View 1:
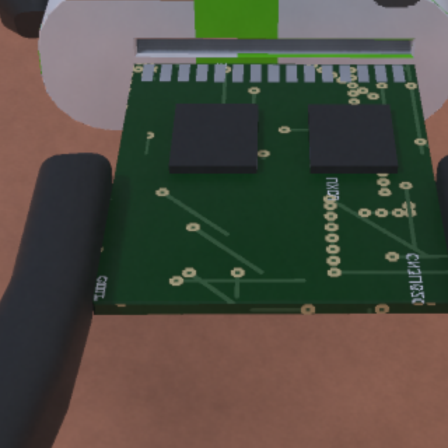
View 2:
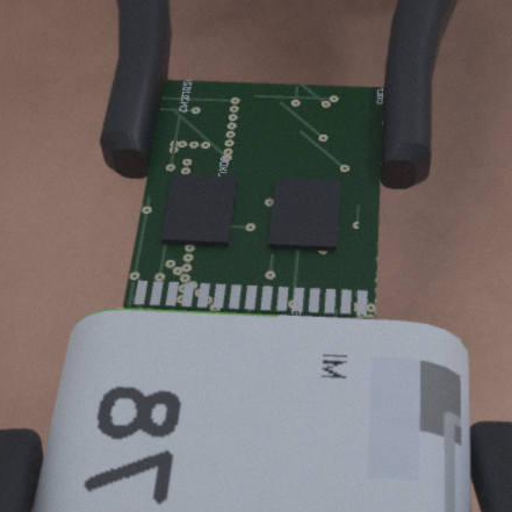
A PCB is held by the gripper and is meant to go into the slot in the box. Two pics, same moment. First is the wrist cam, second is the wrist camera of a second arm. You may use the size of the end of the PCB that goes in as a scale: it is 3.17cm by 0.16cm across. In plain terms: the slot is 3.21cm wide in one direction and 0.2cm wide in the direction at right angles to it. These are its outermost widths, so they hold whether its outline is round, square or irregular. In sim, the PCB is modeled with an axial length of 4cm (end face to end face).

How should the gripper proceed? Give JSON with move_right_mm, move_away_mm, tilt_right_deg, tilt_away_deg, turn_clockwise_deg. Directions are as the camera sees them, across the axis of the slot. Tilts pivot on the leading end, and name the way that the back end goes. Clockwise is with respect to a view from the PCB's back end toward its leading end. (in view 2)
{"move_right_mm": 0.0, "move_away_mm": 0.0, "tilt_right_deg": 0, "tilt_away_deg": 0, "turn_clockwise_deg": 0}
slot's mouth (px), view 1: (274, 47)
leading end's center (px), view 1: (274, 69)
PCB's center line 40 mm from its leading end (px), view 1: (275, 308)
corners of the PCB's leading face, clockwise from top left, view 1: (134, 62), (414, 63), (413, 75), (135, 74)
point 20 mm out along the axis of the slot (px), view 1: (275, 146)
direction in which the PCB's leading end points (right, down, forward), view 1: [-0.03, -0.55, 0.83]
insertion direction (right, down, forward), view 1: [-0.03, -0.55, 0.83]
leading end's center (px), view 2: (248, 315)
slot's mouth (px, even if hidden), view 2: (245, 347)
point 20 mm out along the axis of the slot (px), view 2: (259, 220)
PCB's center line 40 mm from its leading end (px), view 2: (274, 86)
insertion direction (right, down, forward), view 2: [-0.07, 0.85, -0.53]
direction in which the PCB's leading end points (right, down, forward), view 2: [-0.07, 0.85, -0.53]
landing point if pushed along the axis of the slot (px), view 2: (245, 347)
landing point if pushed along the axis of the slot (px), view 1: (274, 47)
